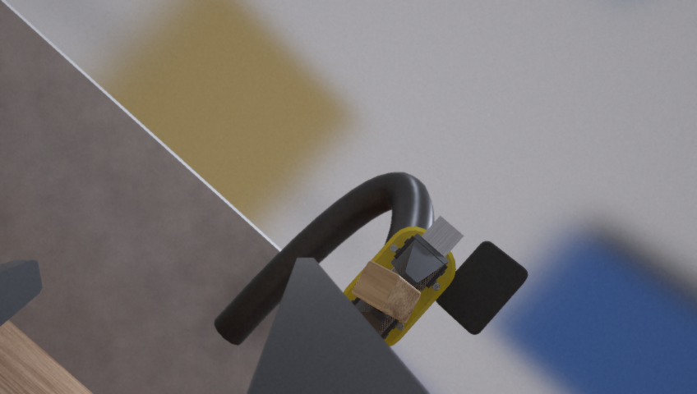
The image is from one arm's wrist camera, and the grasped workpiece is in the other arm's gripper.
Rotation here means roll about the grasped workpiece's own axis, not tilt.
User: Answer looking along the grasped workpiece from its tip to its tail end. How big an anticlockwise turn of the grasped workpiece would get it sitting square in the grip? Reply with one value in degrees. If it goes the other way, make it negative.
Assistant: -15
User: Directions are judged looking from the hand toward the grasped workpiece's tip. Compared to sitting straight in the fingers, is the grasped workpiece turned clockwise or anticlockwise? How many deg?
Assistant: clockwise, 15°
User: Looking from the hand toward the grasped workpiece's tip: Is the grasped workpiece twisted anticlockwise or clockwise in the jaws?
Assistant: clockwise
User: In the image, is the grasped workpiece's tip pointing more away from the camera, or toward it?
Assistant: toward
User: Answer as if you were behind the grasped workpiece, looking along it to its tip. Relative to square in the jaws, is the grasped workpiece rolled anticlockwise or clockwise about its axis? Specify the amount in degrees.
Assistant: clockwise, 15°
